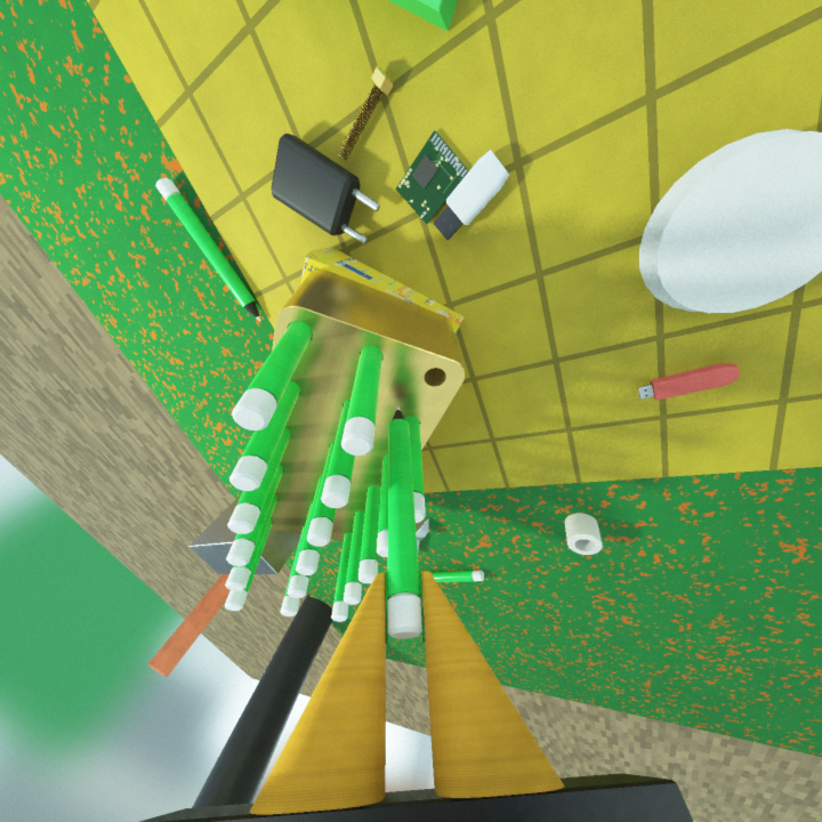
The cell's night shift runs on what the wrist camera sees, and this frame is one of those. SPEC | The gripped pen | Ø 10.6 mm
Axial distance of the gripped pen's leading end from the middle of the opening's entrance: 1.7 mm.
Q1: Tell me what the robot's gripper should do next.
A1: Swing the gripped pen's tail end 3 degrees toward the camera, pivoting on its leading end. Shift the gripped pen 0.0202 m right and 0.0170 m toward the camera. Then slide it straight in.
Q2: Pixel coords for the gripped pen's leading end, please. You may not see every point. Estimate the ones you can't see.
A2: [398, 407]
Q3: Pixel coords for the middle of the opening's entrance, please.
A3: [435, 377]
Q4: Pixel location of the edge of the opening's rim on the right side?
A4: [446, 376]
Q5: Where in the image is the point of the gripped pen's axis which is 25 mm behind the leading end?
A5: [399, 442]
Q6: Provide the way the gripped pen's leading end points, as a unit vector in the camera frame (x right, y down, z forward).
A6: [-0.05, -0.68, 0.73]
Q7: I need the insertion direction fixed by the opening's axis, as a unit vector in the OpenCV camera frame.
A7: [-0.02, -0.64, 0.77]
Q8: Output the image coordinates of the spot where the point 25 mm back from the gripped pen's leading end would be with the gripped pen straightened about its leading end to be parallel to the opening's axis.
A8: [397, 440]
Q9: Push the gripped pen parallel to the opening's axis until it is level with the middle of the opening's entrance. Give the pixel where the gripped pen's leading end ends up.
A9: [398, 405]
